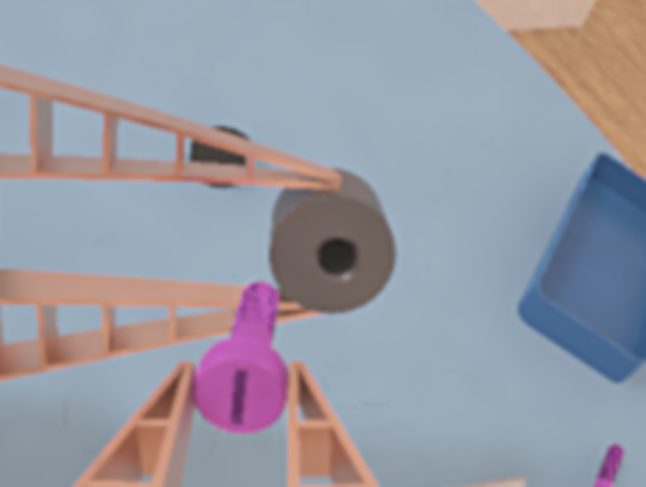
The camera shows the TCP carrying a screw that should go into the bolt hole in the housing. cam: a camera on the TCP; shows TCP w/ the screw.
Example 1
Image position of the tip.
(260, 297)
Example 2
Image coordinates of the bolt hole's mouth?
(337, 258)
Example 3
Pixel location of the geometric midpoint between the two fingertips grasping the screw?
(242, 379)
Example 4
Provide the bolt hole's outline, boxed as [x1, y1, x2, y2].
[317, 239, 357, 277]
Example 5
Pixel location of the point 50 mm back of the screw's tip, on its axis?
(241, 382)
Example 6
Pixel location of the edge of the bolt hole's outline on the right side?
(357, 258)
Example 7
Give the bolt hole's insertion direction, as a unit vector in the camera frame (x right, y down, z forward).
[-0.01, -0.49, 0.87]
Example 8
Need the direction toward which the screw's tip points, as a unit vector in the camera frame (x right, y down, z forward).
[0.04, -0.47, 0.88]
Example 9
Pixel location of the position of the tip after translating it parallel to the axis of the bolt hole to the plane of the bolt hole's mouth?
(261, 281)
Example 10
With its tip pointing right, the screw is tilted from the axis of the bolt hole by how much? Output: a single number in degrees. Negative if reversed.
+3
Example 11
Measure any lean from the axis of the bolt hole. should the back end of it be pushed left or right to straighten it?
right
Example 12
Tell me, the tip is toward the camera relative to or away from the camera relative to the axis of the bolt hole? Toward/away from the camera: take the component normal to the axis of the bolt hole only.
Away
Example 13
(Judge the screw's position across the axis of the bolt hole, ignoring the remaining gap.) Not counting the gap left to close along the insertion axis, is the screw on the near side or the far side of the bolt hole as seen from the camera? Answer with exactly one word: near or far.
far
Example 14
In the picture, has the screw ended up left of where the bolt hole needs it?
Yes
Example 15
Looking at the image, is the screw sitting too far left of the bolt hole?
Yes
